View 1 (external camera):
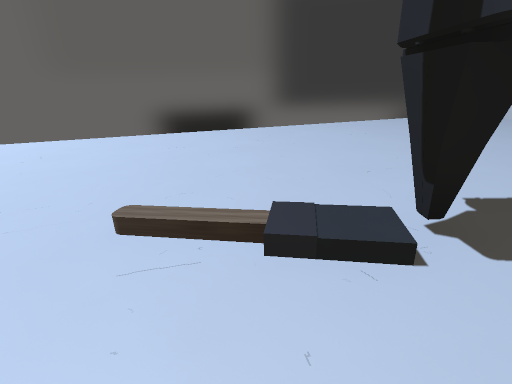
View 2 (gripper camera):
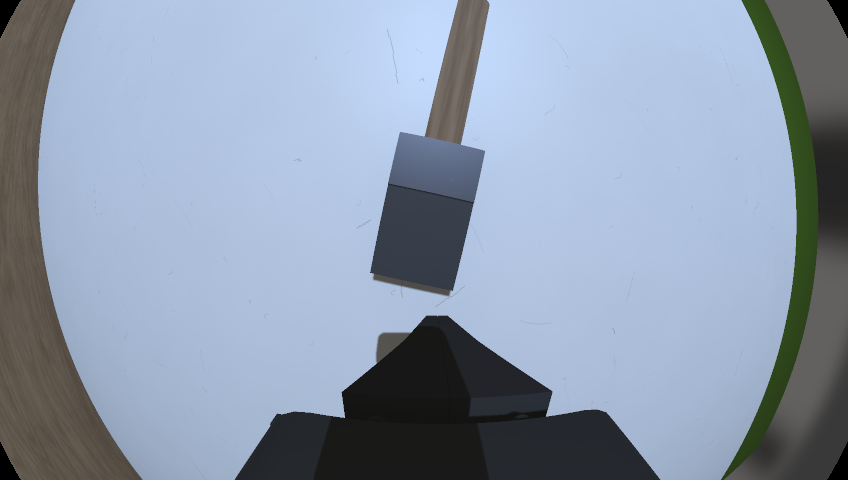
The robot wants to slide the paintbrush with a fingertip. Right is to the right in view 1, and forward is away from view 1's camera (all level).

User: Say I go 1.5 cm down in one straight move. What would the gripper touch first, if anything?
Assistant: The table
